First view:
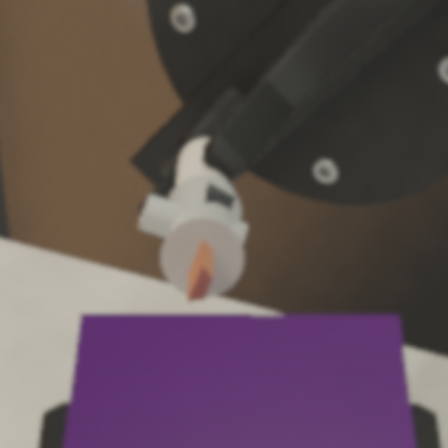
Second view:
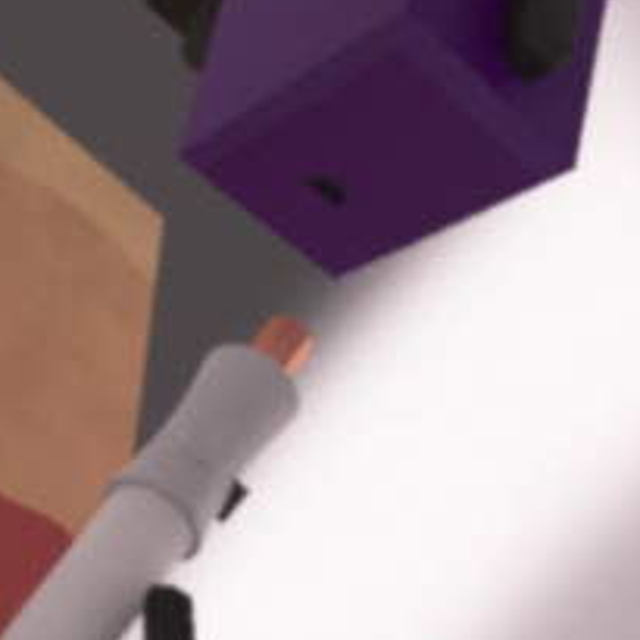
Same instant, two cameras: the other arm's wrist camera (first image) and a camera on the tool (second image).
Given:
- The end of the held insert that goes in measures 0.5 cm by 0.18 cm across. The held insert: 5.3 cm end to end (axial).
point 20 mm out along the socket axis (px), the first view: (205, 272)
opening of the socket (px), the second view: (328, 190)
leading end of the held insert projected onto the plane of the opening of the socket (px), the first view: (198, 388)
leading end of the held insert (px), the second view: (296, 327)
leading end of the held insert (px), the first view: (201, 286)
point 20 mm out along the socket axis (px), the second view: (287, 350)
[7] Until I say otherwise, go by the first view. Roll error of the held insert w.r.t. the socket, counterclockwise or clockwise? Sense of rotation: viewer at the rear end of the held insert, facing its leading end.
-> counterclockwise
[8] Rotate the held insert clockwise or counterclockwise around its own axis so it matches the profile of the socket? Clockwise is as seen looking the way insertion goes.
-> clockwise
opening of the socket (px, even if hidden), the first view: (201, 392)
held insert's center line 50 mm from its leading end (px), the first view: (204, 171)
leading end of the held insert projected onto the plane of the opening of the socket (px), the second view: (330, 194)
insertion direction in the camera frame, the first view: [0.00, 0.77, -0.64]
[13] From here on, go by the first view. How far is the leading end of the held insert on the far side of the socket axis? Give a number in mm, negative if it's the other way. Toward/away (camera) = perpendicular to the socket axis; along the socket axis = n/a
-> -1
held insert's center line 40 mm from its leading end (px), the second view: (88, 604)
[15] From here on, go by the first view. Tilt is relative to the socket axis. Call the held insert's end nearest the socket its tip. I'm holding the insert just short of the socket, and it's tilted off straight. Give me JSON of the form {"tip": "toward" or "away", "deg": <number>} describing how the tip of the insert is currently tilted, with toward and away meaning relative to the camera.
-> {"tip": "toward", "deg": 21}
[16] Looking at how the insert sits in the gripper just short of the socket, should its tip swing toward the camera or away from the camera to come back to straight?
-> Its tip should swing 21° away from the camera.
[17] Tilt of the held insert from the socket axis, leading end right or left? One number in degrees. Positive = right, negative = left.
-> 0
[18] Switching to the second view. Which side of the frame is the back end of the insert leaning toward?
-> Left
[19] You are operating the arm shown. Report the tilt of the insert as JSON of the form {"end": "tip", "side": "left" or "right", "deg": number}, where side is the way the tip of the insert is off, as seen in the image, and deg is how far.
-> {"end": "tip", "side": "right", "deg": 17}
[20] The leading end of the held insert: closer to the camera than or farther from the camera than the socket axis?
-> farther
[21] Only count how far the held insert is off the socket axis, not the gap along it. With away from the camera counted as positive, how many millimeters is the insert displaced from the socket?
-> 1 mm
